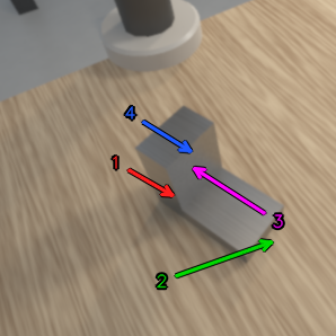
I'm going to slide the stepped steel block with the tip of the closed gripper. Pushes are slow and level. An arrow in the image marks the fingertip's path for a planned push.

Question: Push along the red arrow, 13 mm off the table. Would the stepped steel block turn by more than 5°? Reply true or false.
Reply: true
